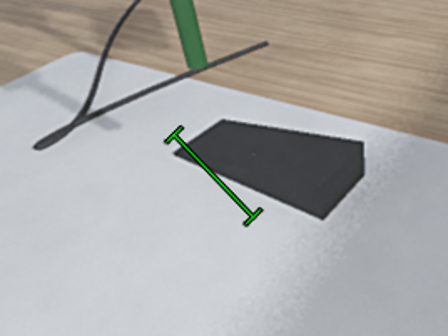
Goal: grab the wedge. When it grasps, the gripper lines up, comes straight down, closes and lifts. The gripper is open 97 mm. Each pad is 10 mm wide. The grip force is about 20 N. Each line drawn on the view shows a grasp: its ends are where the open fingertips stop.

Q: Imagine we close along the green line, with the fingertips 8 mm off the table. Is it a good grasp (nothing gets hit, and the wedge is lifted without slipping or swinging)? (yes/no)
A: no
